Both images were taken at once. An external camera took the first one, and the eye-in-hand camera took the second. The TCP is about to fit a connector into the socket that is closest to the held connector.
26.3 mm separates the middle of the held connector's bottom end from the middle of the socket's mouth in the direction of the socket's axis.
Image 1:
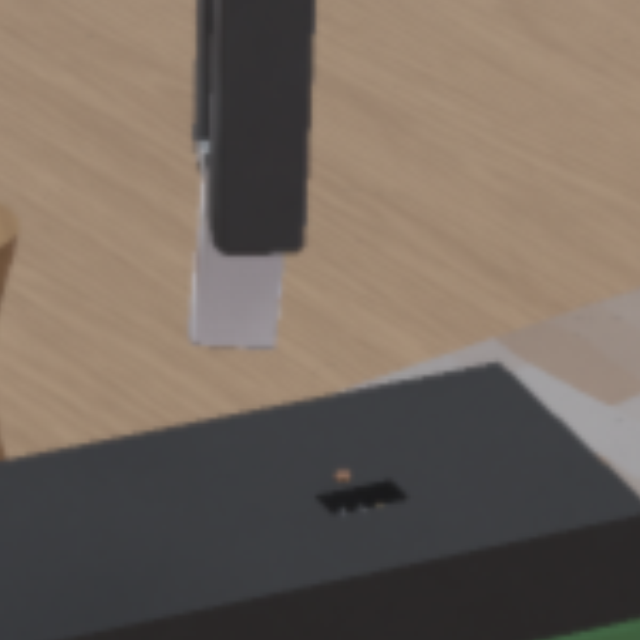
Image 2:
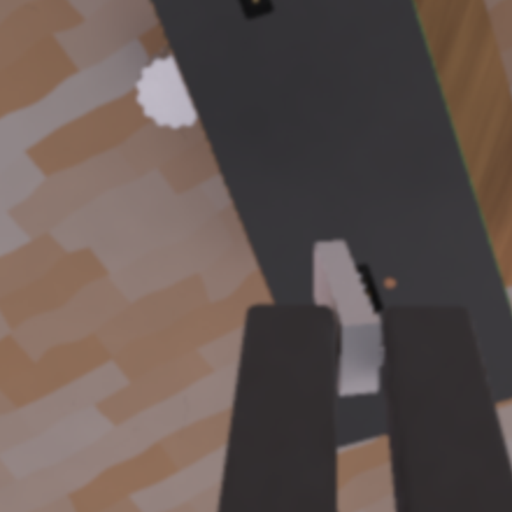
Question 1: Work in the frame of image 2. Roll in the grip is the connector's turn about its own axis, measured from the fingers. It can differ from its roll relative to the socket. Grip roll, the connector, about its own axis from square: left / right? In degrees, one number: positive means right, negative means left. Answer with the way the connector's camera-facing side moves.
0
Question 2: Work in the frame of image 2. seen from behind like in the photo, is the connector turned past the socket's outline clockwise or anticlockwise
clockwise
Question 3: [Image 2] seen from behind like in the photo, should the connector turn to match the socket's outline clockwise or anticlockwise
anticlockwise
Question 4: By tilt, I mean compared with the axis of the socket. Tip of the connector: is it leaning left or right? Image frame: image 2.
Left.
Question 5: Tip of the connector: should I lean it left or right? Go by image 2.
Right.
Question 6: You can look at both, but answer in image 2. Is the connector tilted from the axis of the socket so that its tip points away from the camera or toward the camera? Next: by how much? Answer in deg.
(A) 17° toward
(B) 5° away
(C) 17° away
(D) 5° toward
D
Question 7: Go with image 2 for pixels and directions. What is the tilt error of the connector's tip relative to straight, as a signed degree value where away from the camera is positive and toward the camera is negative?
-5°
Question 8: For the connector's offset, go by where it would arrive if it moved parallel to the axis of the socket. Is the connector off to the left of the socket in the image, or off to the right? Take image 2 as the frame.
It's off to the left.
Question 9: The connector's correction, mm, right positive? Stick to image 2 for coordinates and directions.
6 mm
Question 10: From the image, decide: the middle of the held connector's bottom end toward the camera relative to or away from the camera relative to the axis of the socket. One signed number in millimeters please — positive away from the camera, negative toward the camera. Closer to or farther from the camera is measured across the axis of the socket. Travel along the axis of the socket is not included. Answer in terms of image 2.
-18
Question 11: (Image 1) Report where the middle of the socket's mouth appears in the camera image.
x=362, y=497
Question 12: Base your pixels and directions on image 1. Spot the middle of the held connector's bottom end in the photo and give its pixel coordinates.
x=231, y=342
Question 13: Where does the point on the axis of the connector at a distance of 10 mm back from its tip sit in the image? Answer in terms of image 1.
x=238, y=264
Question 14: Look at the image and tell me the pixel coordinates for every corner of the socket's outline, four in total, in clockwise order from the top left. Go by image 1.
x=313, y=495, x=391, y=479, x=410, y=499, x=332, y=515
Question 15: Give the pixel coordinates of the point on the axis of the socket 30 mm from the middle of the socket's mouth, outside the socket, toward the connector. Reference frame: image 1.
x=371, y=287
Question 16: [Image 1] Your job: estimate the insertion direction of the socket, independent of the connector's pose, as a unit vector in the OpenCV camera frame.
[-0.05, 0.89, 0.46]
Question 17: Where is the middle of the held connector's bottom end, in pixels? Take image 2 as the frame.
x=329, y=268
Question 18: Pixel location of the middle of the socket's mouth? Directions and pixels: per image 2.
x=362, y=290
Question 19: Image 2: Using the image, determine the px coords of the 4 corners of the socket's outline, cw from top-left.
x=340, y=270, x=367, y=262, x=384, y=310, x=358, y=317
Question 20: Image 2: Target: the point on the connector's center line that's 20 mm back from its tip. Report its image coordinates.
x=353, y=340
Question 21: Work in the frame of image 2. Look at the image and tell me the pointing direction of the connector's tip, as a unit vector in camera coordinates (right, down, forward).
[-0.17, -0.41, 0.90]
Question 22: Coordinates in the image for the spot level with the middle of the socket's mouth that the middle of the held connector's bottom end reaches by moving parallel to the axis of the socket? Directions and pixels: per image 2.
x=328, y=204
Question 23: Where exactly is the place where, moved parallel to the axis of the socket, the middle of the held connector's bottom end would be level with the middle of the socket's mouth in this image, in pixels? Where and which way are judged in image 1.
x=225, y=527
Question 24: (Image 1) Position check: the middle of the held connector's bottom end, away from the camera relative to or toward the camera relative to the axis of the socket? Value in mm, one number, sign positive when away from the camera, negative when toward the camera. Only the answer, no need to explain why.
-9
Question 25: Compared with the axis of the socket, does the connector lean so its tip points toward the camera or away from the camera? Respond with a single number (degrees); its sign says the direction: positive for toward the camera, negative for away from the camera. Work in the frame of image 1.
11
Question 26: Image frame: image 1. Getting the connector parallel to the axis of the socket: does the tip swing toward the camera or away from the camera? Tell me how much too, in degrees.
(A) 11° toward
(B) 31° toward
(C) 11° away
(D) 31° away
C
